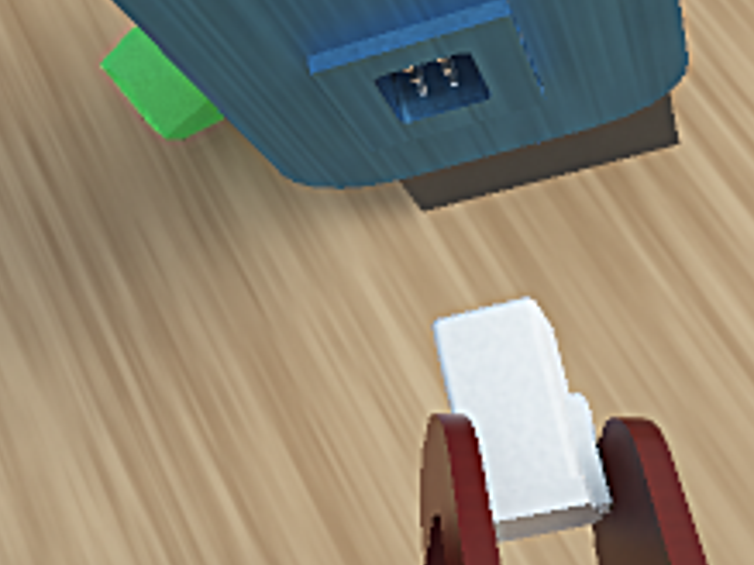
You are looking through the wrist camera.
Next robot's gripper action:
It's lined up and straight, so guide it straight in.
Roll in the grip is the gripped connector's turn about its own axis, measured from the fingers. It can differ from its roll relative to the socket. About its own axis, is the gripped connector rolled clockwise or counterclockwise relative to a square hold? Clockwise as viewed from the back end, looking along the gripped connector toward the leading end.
Counterclockwise
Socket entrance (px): (434, 89)
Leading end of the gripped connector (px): (492, 323)
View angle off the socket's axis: 65°
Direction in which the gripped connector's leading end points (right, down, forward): [-0.14, -0.87, 0.47]
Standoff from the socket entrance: 22.1 mm
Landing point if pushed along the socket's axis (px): (435, 89)
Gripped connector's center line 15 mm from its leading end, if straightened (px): (537, 508)
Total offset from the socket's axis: 0.1 mm
